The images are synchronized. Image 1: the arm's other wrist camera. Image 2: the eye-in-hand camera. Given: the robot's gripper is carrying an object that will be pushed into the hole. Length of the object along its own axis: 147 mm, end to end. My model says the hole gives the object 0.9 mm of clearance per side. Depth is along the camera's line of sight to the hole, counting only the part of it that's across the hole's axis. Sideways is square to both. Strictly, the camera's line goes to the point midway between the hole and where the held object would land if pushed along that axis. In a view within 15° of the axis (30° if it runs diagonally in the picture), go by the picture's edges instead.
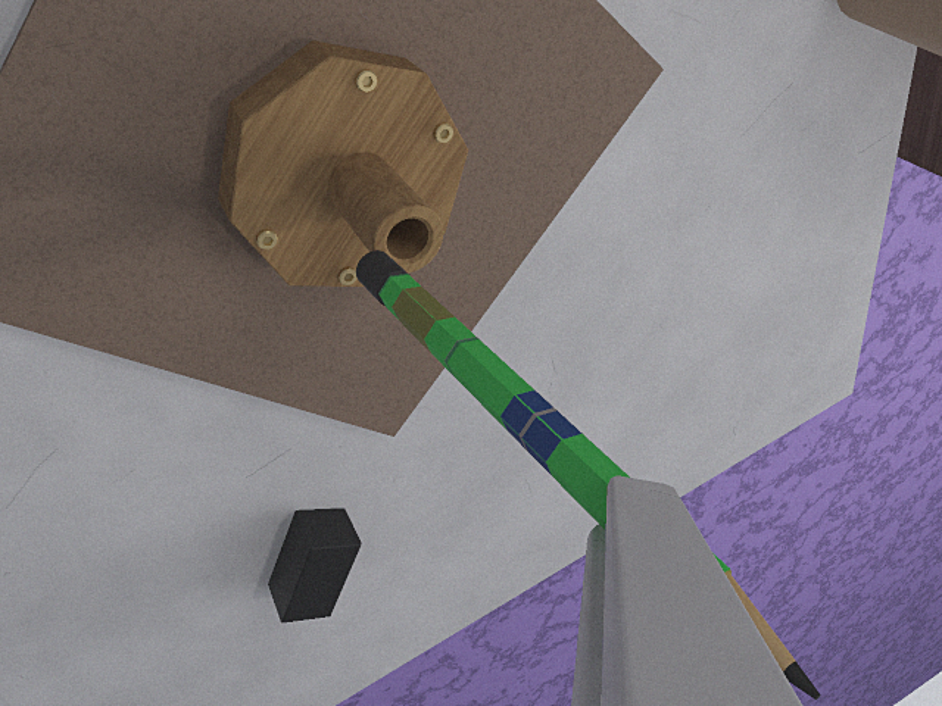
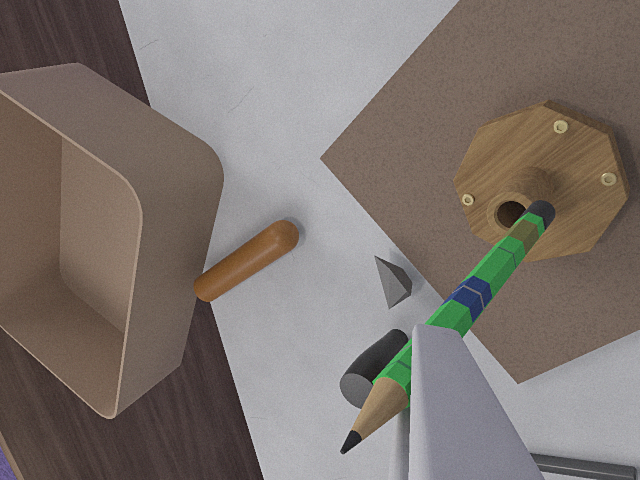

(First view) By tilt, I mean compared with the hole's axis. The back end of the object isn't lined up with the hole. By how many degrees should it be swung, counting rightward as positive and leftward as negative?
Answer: -6°

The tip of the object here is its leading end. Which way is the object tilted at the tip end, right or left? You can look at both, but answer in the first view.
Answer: Left

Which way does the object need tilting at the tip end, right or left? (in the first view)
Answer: Right

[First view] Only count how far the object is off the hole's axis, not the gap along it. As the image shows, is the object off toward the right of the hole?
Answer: No

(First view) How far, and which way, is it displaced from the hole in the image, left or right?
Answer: 12 mm left
